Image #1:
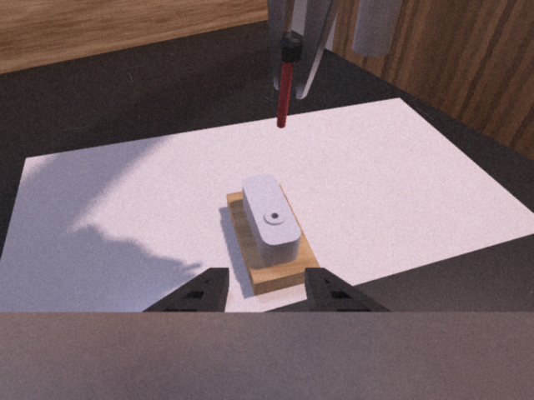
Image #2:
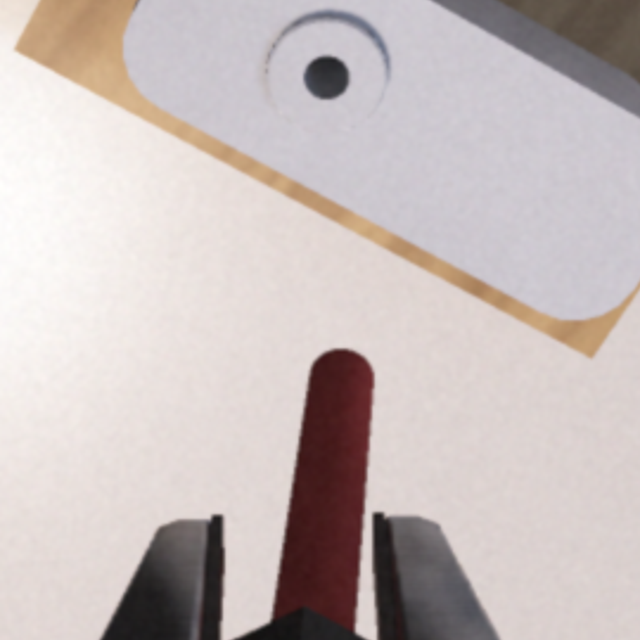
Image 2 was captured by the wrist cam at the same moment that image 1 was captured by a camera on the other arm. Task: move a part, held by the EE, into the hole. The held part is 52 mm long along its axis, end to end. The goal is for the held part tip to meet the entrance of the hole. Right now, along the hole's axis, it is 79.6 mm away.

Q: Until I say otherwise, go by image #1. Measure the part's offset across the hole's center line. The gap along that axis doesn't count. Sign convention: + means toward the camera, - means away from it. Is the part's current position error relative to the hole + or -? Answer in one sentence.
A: The error is -.

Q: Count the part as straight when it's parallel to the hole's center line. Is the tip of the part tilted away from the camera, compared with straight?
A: Yes

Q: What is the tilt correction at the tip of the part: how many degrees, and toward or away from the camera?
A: 2.9° toward the camera

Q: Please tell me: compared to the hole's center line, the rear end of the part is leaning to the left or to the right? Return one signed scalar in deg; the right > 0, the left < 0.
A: +3.2

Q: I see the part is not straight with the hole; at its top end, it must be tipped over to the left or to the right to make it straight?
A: It must be tipped to the left.

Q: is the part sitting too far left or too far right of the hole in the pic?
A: too far right
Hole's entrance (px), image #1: (274, 215)
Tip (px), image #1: (280, 126)
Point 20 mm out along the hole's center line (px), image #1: (275, 197)
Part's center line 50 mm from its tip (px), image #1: (290, 46)
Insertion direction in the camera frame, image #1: [-0.01, 0.71, 0.70]
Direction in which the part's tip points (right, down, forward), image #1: [-0.07, 0.67, 0.74]
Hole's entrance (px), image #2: (326, 77)
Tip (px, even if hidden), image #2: (342, 373)
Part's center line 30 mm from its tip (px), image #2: (319, 567)
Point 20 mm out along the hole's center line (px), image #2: (329, 127)
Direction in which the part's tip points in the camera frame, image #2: [0.06, -0.30, 0.95]
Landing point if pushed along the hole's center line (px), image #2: (328, 95)
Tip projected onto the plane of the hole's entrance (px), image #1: (276, 214)

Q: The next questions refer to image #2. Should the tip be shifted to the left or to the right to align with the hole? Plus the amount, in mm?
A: Left, 0.1 mm
